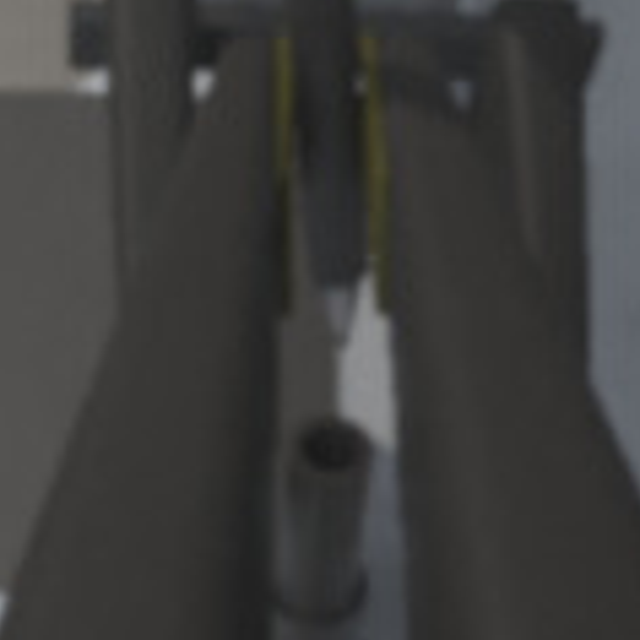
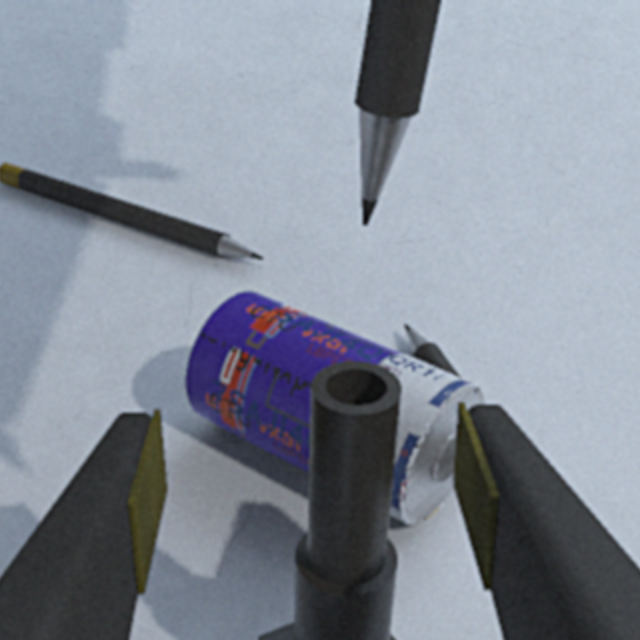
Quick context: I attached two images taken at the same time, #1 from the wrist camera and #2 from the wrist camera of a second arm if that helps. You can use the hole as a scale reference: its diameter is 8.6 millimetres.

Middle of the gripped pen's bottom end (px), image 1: [343, 348]
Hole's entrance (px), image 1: [331, 448]
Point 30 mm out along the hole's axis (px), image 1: [347, 297]
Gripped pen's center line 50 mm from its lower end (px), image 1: [322, 34]
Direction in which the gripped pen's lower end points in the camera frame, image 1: [0.09, 0.74, 0.67]
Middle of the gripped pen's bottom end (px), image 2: [365, 224]
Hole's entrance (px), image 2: [356, 386]
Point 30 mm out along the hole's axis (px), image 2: [368, 180]
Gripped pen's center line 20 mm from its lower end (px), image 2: [395, 58]
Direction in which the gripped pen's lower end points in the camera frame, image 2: [-0.10, 0.76, 0.64]
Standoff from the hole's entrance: 23.1 mm
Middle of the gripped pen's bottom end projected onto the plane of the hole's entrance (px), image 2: [356, 377]
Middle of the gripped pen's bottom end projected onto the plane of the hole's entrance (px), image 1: [331, 461]
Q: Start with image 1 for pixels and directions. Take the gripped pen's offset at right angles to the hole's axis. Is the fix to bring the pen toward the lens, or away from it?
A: Away from the lens, 2.2 mm.
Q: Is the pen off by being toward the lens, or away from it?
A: Toward the lens, 2.2 mm.
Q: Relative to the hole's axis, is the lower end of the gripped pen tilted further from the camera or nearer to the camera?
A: Further
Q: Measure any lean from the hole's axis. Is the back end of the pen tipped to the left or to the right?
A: left
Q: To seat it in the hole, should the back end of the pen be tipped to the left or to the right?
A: right
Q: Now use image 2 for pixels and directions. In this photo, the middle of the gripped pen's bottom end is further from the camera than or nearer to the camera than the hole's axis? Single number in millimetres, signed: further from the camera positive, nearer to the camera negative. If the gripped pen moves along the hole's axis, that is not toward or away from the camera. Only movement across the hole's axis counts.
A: 2.2
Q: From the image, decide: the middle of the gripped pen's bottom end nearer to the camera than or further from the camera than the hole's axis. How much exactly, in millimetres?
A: Further, 2.2 mm
